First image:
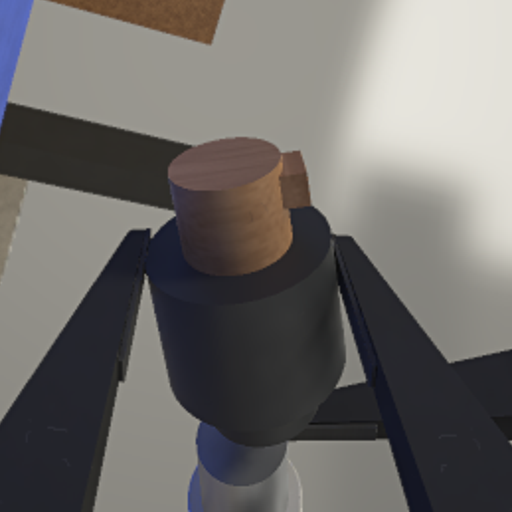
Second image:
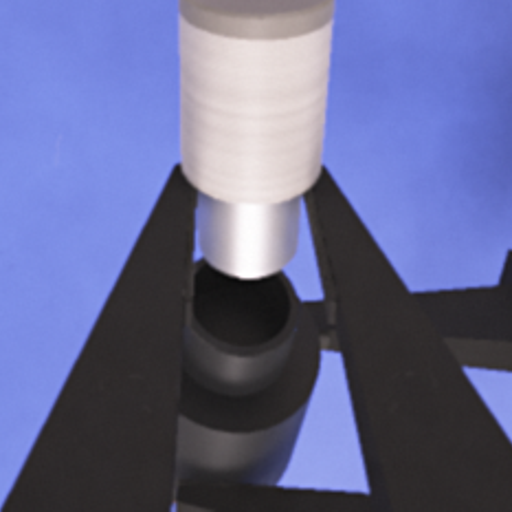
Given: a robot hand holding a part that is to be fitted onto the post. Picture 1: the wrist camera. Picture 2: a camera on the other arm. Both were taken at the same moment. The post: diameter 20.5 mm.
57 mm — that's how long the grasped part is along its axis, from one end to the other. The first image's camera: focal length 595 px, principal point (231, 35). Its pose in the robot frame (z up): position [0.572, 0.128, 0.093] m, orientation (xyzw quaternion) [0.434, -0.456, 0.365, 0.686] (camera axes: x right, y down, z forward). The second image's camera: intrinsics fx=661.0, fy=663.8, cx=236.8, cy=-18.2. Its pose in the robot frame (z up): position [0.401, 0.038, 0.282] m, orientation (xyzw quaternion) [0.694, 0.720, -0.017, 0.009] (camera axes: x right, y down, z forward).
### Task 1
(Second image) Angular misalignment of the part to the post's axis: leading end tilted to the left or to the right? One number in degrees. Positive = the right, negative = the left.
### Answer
8
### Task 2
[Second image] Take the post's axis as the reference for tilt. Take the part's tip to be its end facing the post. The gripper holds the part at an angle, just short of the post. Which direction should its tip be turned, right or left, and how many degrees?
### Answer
Left, 8 degrees
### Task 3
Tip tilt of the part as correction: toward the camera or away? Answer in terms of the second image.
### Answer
As correction, the tip should be tilted 5° away from the camera.
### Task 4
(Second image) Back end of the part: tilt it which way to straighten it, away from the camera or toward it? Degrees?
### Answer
Toward the camera, 5°
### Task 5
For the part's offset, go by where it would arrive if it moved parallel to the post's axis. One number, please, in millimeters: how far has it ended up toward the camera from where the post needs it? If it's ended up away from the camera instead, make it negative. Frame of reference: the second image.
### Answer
+5 mm
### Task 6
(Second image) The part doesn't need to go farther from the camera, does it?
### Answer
Yes, it does.
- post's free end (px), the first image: (241, 437)
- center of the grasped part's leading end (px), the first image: (263, 396)
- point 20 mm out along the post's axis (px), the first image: (237, 372)
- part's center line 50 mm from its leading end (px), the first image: (229, 192)
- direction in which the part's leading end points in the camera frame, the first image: [0.15, 0.96, 0.24]
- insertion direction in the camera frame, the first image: [0.05, 0.93, 0.36]
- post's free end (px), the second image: (248, 238)
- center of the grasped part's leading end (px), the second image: (239, 297)
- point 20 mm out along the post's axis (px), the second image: (245, 313)
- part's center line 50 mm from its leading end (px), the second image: (206, 442)
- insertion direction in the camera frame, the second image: [0.02, -0.94, -0.35]
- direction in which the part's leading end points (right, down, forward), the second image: [0.15, -0.89, -0.44]
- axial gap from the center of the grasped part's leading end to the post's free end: 10 mm
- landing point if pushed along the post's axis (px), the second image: (241, 257)
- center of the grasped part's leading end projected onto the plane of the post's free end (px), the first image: (264, 428)
